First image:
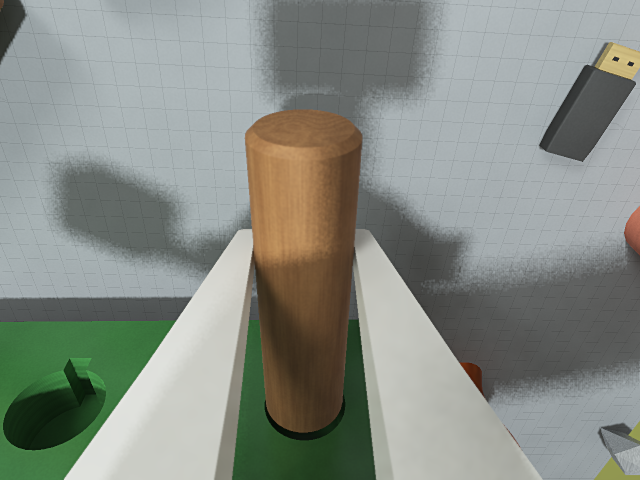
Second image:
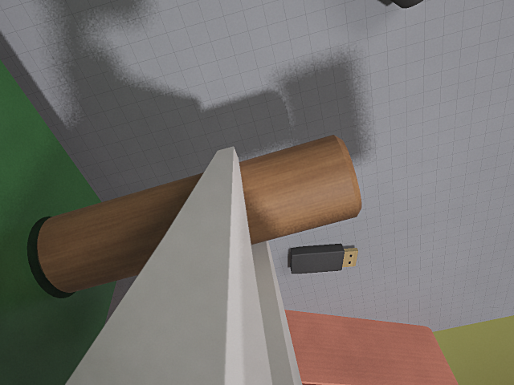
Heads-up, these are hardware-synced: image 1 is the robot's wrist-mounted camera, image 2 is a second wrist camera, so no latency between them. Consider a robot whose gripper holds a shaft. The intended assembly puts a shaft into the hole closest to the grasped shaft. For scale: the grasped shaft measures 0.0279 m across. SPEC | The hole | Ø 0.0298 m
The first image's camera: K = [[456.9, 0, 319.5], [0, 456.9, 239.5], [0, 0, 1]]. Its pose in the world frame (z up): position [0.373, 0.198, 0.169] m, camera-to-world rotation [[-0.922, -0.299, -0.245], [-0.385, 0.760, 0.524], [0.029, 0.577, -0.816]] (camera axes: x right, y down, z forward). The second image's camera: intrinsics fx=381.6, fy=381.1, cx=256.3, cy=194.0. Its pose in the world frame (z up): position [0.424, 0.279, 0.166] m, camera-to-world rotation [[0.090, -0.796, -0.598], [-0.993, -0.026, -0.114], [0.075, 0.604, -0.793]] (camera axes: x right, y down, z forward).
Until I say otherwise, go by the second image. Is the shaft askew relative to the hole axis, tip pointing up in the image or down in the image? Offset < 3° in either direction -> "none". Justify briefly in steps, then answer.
Tip at (60, 254)
50 mm back along its center line: (192, 218)
If it were straight, that would be at (192, 218)
The difference has a component of 0.0 px down in the image
At about 2.92 px/mm, that's 0.0 / 2.92 = 0.0 mm
Its back end leans asin(0.0 / 50) = 0° that way
=> none
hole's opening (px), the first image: (305, 402)
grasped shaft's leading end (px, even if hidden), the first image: (304, 400)
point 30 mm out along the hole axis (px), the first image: (305, 347)
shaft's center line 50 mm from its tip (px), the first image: (304, 300)
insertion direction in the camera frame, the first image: [-0.02, 0.82, 0.58]
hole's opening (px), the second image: (58, 256)
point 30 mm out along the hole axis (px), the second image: (135, 234)
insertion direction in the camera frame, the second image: [-0.96, 0.27, 0.11]
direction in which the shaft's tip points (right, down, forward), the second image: [-0.96, 0.27, 0.11]
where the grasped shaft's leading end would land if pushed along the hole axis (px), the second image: (58, 255)
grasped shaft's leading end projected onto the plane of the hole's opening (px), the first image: (304, 402)
